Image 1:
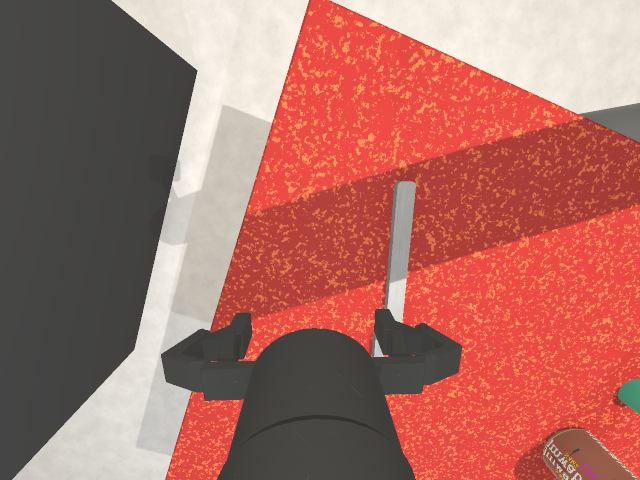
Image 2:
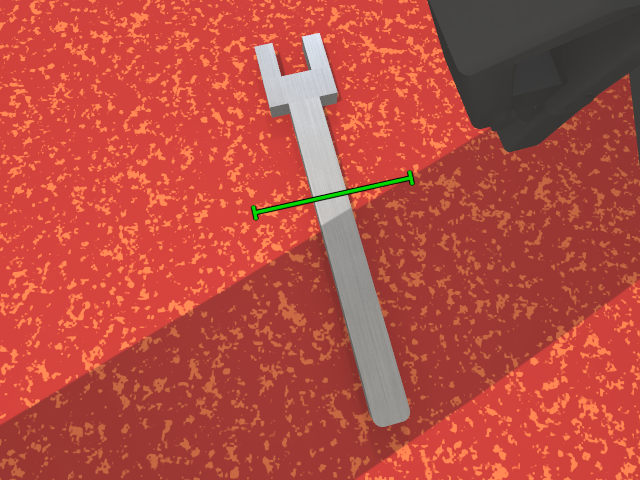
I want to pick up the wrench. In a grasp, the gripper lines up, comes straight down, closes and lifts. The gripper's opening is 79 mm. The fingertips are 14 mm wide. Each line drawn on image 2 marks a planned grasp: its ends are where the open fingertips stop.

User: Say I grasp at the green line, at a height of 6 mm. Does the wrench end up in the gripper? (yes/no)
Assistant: yes

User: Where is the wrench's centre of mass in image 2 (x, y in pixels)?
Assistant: (328, 194)
